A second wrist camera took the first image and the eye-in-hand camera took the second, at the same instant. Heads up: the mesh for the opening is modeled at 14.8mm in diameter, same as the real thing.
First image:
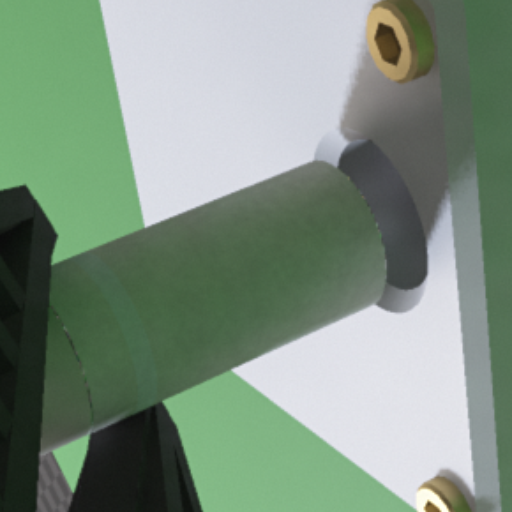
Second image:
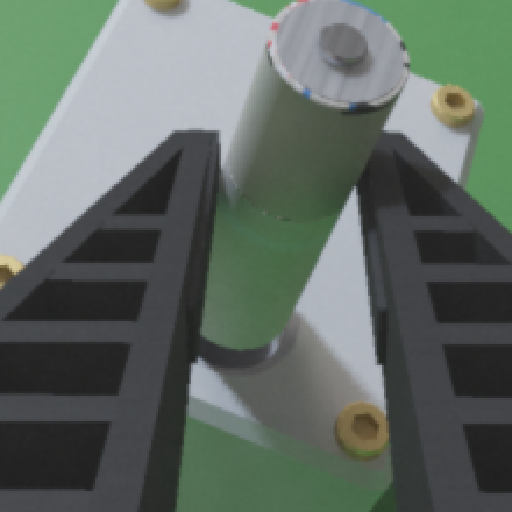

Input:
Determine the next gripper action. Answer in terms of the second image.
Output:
It's lined up and straight, so push it straight in.
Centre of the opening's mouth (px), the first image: (367, 221)
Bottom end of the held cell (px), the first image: (343, 233)
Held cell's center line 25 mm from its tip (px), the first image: (102, 335)
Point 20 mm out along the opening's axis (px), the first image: (181, 301)
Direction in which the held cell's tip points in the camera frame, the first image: [0.83, -0.38, 0.41]
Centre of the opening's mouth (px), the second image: (232, 309)
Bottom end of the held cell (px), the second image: (236, 298)
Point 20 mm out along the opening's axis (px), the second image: (266, 227)
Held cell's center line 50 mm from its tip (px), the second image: (340, 48)
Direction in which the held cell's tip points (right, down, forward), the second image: [-0.23, 0.65, 0.72]
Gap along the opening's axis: 3 mm
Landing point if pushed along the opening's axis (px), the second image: (231, 309)
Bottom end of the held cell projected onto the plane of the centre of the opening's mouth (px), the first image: (368, 222)
